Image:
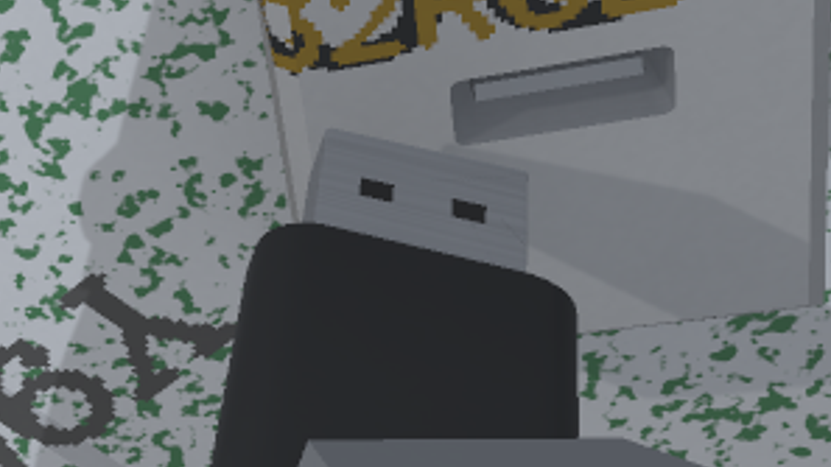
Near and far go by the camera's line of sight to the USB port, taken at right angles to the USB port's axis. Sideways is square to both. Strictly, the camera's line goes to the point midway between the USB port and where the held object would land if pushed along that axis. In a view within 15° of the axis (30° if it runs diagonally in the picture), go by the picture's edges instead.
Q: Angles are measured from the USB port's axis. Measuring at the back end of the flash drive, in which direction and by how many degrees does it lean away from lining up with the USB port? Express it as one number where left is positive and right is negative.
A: +12°
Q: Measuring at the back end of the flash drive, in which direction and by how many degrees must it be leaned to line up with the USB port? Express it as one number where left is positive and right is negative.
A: -12°
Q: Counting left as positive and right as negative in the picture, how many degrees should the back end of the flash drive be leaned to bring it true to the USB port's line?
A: -12°
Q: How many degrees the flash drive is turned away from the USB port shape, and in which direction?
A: 21° clockwise
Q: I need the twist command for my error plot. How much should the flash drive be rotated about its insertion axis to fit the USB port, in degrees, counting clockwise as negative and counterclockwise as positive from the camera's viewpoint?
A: 21°
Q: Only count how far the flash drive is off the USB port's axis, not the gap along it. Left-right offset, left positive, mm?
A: 9.4 mm
